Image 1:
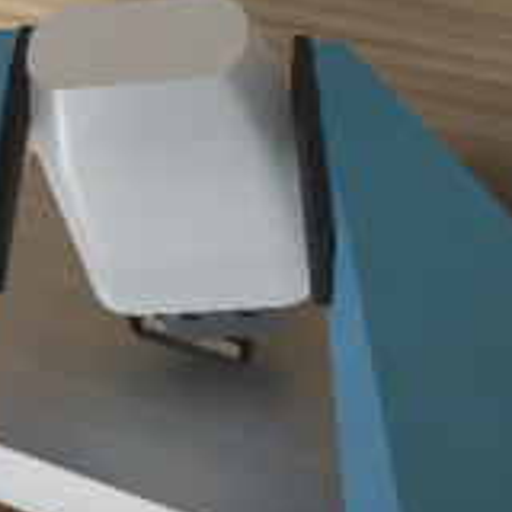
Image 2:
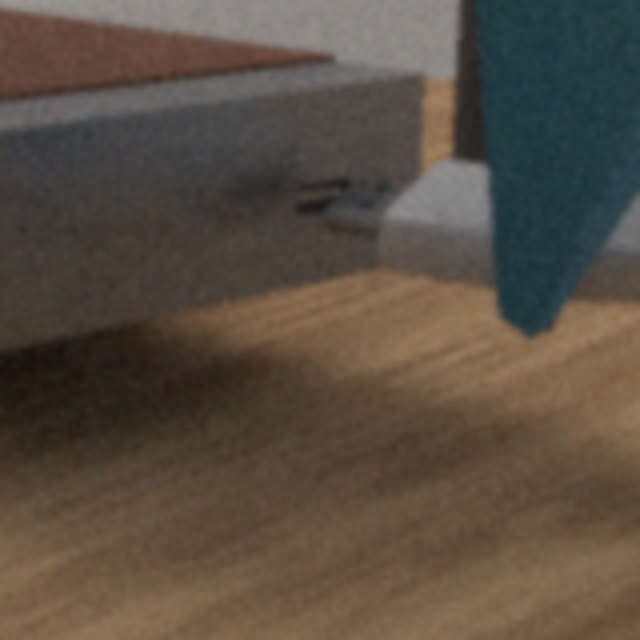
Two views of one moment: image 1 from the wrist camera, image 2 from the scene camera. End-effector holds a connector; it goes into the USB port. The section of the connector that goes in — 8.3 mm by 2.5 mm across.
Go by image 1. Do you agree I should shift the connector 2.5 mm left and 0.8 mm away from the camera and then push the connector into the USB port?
No. Swing the connector's rear end 11.3° right and 3.4° toward the camera, pivoting on its tip. Turn it 15.6° clockwise, as seen from its rear end. Then make that move, and slide it straight in.
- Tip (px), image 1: [229, 319]
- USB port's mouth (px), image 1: [191, 330]
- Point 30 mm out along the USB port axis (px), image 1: [196, 92]
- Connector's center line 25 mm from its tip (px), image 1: [153, 92]
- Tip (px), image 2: [341, 204]
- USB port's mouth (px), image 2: [323, 196]
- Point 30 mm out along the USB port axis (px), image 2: [613, 251]
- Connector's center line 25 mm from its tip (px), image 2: [614, 245]
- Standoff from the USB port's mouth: 4.0 mm
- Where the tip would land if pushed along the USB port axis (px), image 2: [306, 197]
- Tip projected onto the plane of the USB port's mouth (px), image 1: [227, 346]
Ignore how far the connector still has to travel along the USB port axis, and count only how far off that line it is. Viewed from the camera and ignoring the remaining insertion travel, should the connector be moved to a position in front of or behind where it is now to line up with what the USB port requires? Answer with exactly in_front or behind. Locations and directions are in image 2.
behind
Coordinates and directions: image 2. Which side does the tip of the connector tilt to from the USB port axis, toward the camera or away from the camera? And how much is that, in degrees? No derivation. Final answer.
Toward, 11.6°
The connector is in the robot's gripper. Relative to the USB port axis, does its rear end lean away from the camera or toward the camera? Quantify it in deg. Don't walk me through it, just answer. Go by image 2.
Away, 11.6°
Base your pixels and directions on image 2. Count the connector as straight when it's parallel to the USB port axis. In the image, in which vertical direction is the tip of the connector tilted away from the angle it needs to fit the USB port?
Down
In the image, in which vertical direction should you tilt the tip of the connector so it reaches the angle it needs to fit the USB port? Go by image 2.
Up
